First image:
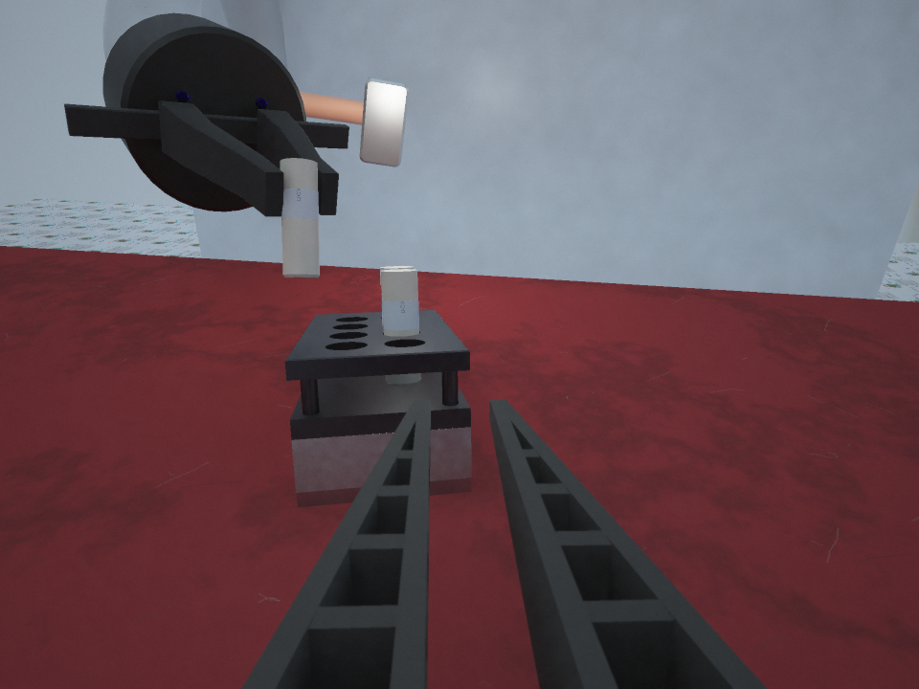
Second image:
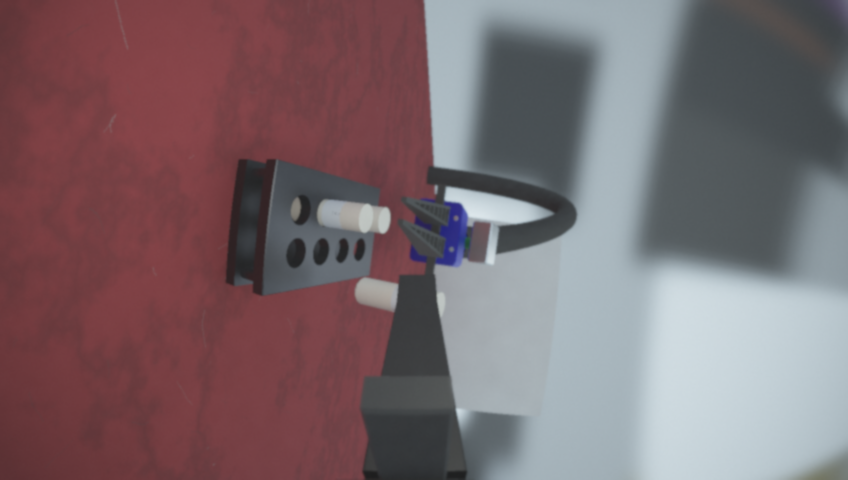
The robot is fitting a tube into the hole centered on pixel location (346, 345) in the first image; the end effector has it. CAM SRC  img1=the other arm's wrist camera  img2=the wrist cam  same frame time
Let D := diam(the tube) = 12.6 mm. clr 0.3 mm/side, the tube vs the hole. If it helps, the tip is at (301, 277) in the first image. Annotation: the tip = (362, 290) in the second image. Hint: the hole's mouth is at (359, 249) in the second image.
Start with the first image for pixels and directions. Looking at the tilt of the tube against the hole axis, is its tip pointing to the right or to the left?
left

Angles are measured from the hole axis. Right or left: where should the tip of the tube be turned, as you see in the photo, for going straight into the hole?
right

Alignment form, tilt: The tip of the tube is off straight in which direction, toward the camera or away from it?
The tip is off straight by 6° toward the camera.

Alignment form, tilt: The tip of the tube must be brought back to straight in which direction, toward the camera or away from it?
The tip must be brought back 6° away from the camera.

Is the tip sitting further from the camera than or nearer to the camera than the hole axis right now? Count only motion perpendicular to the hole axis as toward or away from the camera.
further

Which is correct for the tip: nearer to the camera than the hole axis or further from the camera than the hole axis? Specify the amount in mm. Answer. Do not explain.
29.7 mm further

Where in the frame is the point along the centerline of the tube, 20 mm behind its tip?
(300, 220)

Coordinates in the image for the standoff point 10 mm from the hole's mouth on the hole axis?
(344, 314)

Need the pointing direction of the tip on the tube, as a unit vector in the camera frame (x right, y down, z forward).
[0.00, 1.00, 0.08]

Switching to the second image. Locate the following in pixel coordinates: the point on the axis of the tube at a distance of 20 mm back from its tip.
(398, 298)

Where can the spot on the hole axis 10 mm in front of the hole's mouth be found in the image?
(375, 252)

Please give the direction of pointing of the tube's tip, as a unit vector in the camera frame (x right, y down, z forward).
[-0.89, -0.11, 0.43]

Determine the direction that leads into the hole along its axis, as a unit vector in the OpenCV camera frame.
[-0.93, -0.14, 0.33]

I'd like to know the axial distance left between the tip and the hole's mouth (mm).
19.8

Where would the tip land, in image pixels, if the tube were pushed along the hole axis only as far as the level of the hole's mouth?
(328, 282)

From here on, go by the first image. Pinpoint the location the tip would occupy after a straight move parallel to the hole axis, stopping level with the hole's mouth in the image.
(305, 332)

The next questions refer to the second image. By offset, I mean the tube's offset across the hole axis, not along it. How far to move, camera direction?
25.2 mm away from the camera.
